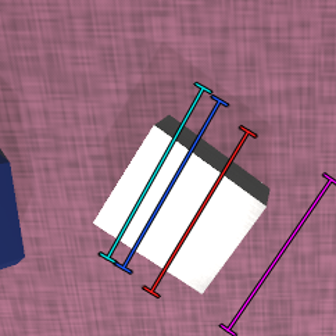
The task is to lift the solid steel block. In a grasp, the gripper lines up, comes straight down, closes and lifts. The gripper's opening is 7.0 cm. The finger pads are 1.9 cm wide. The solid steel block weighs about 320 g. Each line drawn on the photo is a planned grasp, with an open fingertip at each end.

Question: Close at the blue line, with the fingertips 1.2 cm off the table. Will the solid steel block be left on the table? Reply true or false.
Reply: false
